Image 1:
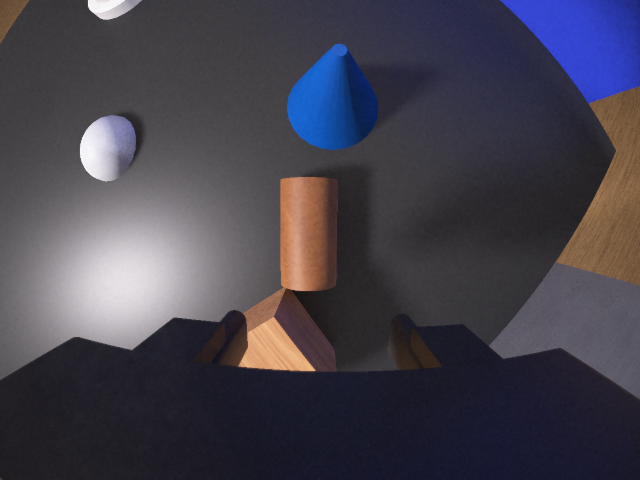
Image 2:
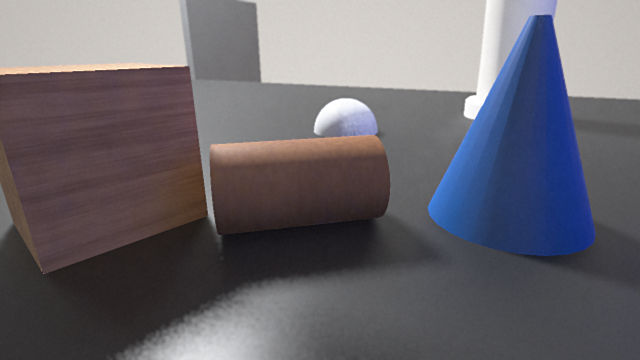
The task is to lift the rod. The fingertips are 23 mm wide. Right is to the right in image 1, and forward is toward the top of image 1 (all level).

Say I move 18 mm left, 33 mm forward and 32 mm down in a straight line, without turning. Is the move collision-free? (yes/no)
yes
